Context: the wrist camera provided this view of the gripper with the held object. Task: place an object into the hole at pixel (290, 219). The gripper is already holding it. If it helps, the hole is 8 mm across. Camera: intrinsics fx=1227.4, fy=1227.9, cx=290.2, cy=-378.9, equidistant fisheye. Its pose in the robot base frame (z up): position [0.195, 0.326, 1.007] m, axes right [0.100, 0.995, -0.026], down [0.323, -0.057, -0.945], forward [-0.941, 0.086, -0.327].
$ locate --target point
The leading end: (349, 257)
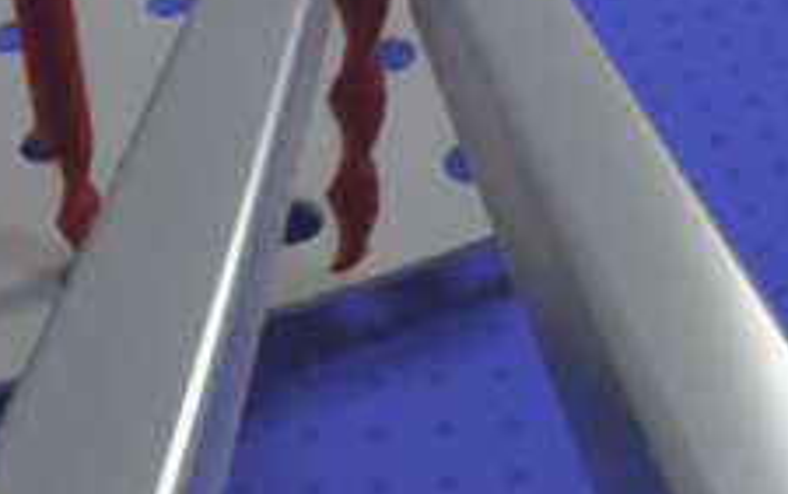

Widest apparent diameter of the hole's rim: 63 px
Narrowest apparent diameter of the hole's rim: 44 px
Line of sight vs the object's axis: 38°
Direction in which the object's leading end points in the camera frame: [0.01, 0.92, 0.38]
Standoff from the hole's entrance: 5.9 mm
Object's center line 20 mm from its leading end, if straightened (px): (350, 138)
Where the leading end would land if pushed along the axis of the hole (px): (349, 288)
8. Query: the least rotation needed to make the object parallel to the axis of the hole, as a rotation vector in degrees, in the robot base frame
[1, -4, 0]
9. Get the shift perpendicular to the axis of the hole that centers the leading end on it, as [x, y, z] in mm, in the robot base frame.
[-12.7, -5.8, 0.0]
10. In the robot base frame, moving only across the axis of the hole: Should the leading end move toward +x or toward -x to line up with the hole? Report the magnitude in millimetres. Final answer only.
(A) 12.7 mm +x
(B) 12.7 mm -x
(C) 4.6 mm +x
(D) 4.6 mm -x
B
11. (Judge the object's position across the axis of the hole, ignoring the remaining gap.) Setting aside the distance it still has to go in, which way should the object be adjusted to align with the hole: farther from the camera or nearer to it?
Farther
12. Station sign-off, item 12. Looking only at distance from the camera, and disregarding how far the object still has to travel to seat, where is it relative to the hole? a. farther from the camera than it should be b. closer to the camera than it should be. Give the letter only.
b
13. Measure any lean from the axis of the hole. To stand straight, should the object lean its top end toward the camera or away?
away
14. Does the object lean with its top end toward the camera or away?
toward
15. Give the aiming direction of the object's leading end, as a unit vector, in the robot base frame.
[-0.06, -0.01, -1.00]
